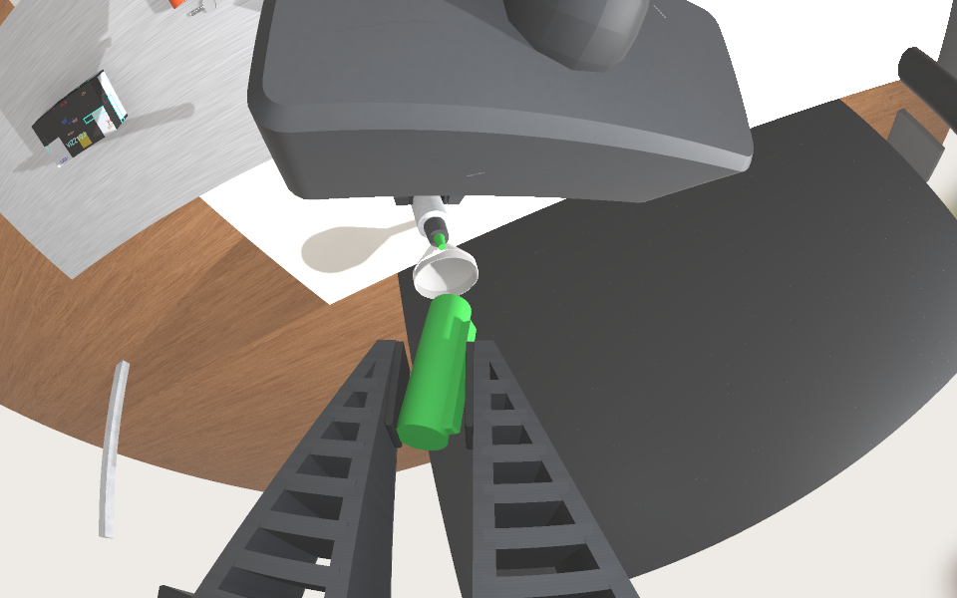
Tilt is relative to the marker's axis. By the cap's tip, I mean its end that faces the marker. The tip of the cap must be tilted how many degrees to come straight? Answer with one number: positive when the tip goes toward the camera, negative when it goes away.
+7°
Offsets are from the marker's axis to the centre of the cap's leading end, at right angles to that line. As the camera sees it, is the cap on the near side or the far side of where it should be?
the near side
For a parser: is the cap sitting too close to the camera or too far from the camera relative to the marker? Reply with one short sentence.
It is too close to the camera.
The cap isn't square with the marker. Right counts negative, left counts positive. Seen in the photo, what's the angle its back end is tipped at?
21°
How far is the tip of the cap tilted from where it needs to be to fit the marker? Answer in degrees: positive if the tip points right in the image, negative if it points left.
+21°
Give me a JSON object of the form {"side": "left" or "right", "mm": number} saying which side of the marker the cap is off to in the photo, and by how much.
{"side": "left", "mm": 3.3}
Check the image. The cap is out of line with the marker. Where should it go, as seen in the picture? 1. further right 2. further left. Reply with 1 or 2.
1
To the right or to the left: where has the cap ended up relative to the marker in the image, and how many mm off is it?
To the left, 3.3 mm
